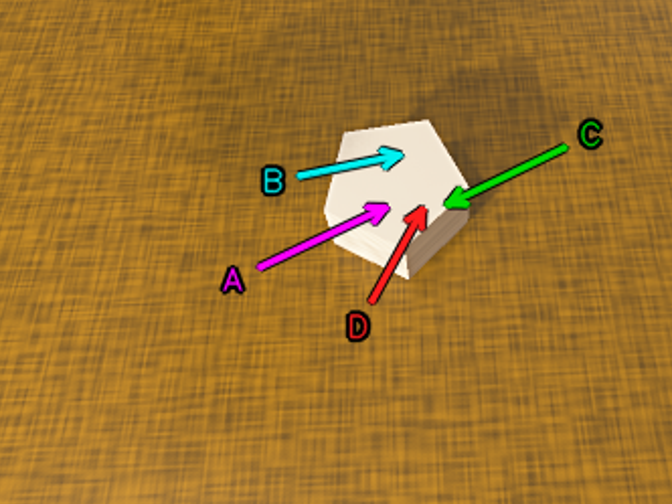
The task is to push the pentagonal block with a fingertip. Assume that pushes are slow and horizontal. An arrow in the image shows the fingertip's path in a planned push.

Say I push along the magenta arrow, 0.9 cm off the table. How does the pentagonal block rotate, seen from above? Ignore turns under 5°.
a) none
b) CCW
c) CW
a
